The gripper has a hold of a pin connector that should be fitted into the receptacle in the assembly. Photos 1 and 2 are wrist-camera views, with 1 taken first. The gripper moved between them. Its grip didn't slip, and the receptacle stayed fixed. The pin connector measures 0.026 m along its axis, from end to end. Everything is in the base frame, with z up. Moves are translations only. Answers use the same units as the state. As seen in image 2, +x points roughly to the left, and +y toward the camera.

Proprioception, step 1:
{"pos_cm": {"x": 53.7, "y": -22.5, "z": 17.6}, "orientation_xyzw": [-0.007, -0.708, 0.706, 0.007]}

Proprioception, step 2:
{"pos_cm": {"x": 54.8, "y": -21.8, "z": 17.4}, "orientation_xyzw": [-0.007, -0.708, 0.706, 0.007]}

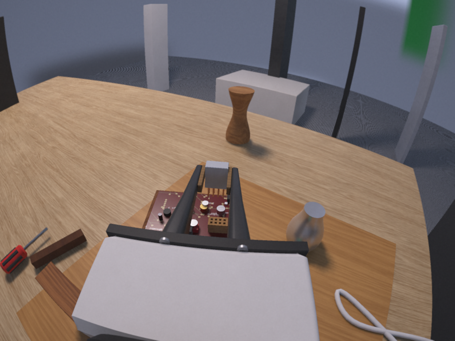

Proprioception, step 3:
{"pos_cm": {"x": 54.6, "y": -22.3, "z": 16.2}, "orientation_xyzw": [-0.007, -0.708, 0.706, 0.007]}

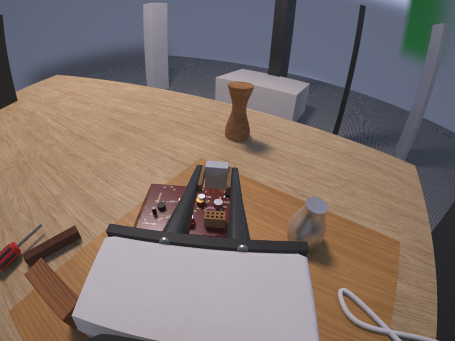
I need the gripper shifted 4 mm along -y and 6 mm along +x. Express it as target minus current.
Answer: {"x": 0.6, "y": -0.4, "z": 0.0}
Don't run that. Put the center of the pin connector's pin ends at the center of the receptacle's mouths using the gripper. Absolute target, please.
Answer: {"x": 54.6, "y": -21.9, "z": 14.5}
